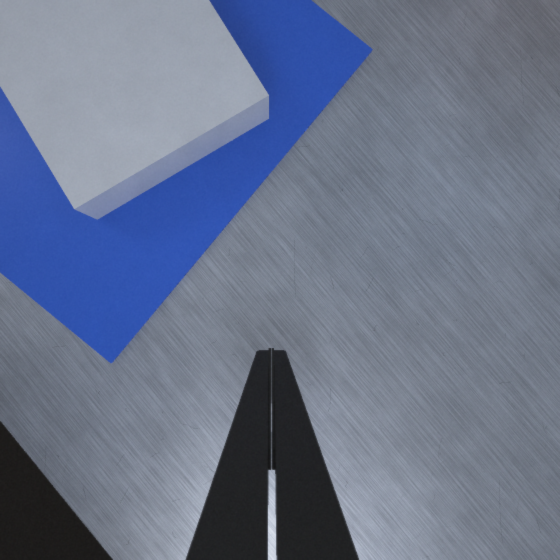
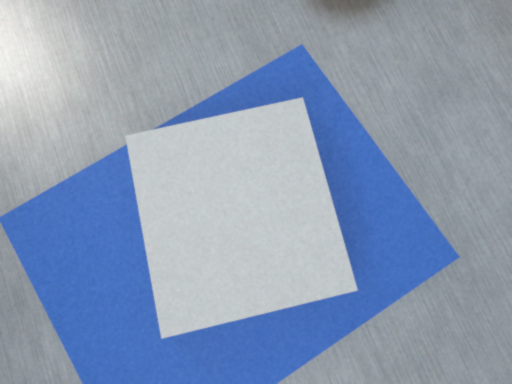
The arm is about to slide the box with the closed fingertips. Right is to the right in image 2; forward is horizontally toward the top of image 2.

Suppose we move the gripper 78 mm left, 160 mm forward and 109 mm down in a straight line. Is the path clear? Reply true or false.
true
